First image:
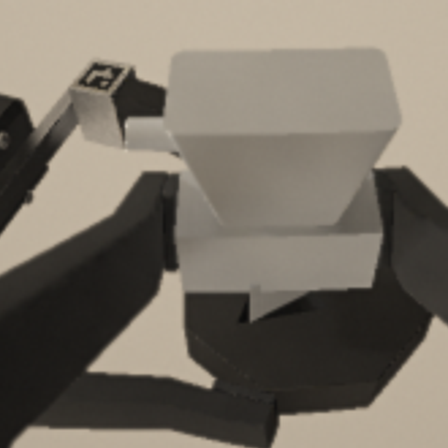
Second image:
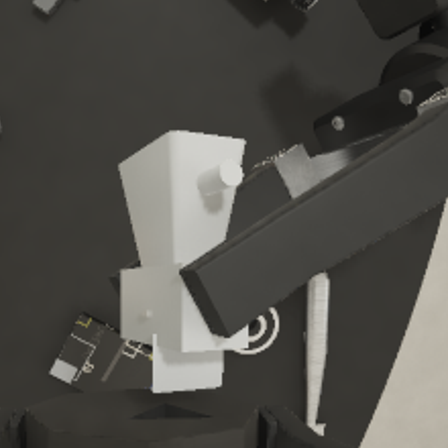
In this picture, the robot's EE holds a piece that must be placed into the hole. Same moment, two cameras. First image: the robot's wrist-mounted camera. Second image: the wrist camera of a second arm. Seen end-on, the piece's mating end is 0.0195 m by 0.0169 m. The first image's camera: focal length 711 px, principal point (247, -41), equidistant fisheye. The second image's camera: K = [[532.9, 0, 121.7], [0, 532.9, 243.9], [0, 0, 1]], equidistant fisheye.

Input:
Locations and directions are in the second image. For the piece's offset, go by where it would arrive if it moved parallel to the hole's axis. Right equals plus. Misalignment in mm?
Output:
2.3 mm

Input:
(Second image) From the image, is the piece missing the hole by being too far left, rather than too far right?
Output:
No

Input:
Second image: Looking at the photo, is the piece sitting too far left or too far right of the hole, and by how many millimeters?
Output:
Too far right, 2.3 mm
